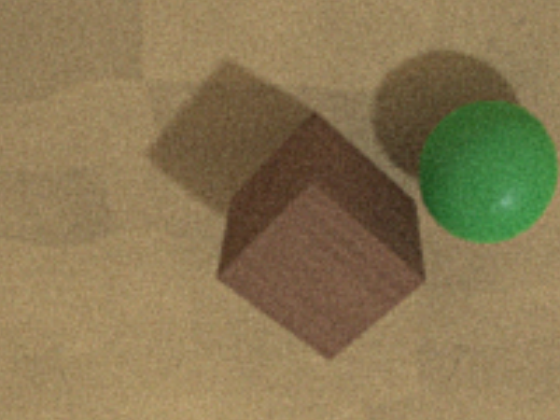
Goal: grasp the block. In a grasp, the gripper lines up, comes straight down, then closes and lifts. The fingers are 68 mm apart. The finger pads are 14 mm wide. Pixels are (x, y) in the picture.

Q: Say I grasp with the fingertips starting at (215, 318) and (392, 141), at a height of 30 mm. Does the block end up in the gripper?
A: Yes
